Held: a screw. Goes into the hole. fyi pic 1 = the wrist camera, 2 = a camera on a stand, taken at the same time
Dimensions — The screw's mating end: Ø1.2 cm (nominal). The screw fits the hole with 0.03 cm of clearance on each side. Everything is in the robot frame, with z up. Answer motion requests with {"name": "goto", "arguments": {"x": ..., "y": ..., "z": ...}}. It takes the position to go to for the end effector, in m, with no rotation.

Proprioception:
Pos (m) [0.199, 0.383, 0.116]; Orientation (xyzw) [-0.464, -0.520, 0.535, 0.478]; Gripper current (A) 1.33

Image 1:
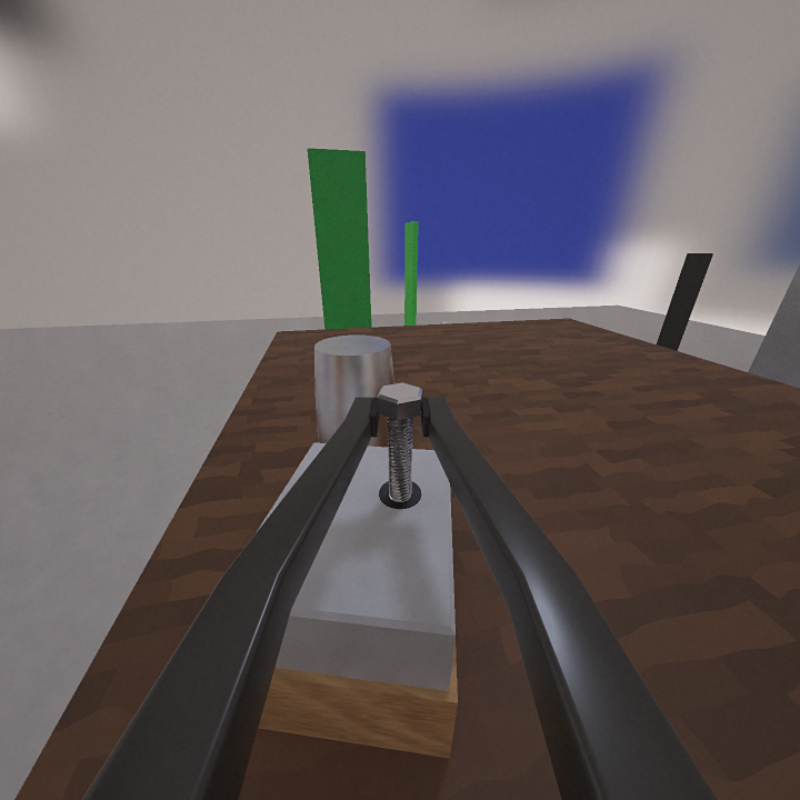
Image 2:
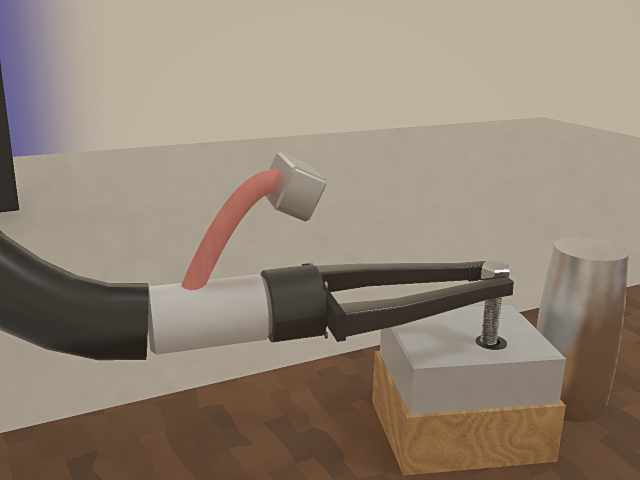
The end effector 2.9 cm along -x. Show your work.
Now at [0.199, 0.383, 0.116]
Move by [-0.029, 0.000, 0.000]
x: 0.199 - 0.029 = 0.170
y: 0.383 + 0.000 = 0.383
z: 0.116 + 0.000 = 0.116
=> {"name": "goto", "arguments": {"x": 0.170, "y": 0.383, "z": 0.116}}

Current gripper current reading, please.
1.33 A
